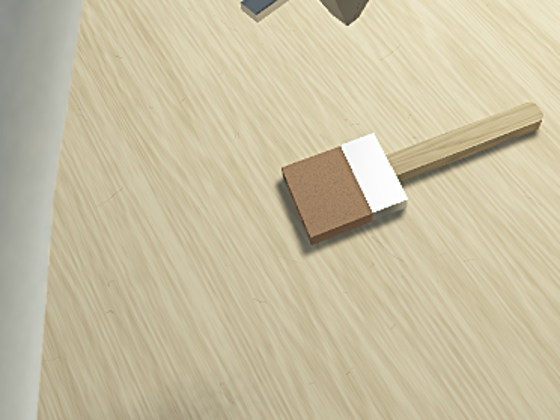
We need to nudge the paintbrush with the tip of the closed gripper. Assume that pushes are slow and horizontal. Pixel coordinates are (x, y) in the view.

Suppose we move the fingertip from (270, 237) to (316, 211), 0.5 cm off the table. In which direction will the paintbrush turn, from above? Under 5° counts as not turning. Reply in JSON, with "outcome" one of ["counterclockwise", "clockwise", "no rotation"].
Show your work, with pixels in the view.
In the view, it goes mostly right.
The center of mass is at (391, 169).
The push's line passes through the center of mass.
Pushing right, through the center of mass, slides it with almost no turn.
Answer: {"outcome": "no rotation"}
